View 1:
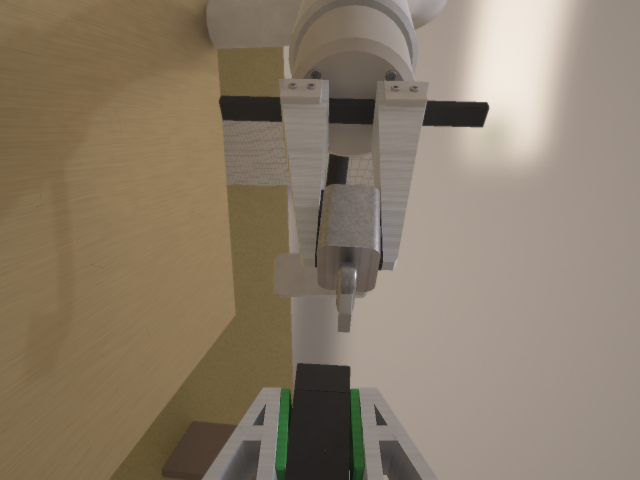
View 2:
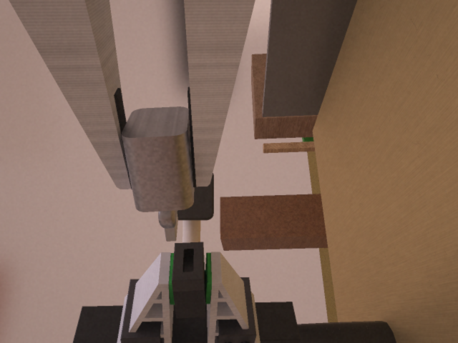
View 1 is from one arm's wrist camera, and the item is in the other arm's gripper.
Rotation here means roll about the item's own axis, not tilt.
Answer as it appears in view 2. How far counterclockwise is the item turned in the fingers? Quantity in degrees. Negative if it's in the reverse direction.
-0.1

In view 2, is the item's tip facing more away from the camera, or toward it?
away

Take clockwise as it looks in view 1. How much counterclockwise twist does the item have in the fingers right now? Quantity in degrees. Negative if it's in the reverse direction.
+0.1
